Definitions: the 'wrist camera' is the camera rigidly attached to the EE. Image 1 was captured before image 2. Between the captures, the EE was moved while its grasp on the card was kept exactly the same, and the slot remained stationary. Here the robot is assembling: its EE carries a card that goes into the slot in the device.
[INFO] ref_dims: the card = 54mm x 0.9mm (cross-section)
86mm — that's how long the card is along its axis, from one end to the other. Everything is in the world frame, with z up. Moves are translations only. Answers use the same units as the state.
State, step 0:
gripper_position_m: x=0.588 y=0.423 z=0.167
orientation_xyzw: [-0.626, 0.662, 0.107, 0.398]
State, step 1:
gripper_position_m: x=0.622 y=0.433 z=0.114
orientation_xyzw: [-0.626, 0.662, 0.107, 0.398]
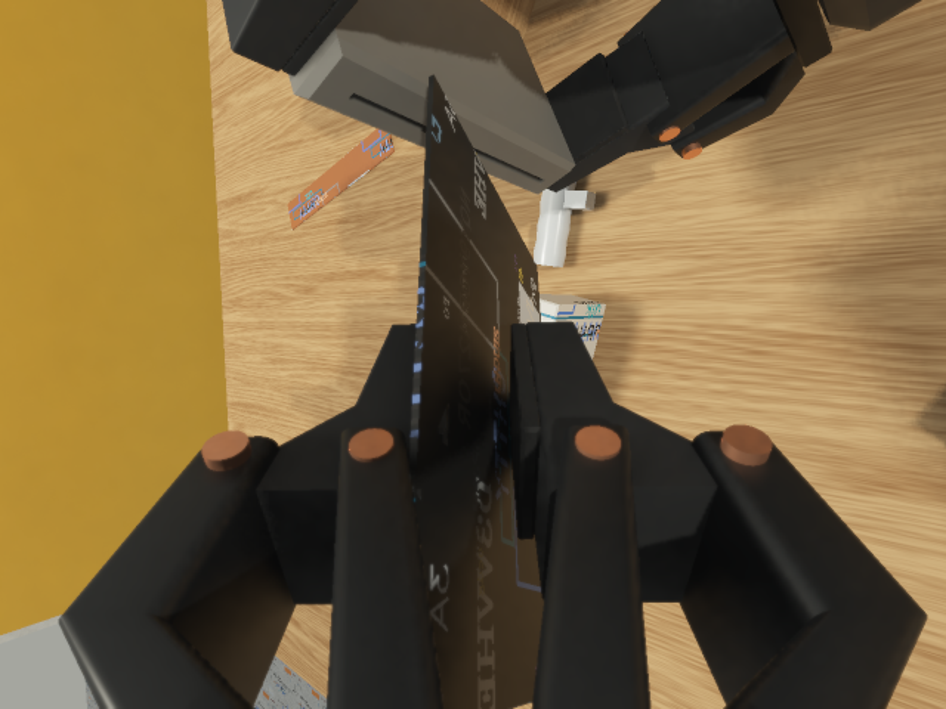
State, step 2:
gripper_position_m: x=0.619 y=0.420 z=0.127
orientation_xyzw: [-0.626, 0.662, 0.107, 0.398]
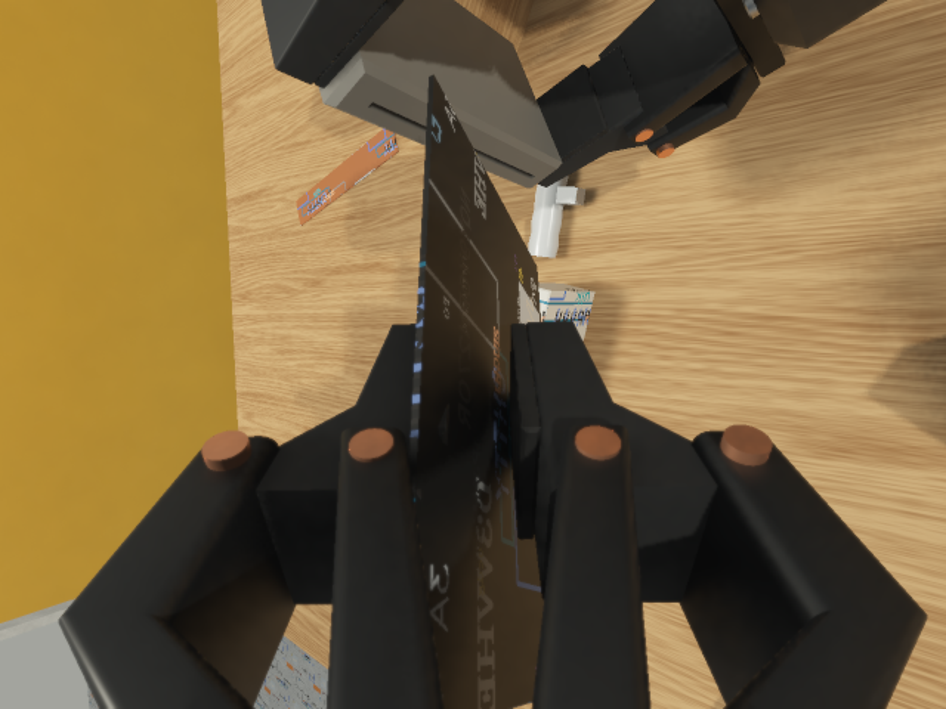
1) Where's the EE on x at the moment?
0.619

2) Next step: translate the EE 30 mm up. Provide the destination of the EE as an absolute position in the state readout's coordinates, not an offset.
x=0.619 y=0.420 z=0.157

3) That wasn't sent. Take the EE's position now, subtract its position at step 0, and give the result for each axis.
x=0.031 y=-0.003 z=-0.040
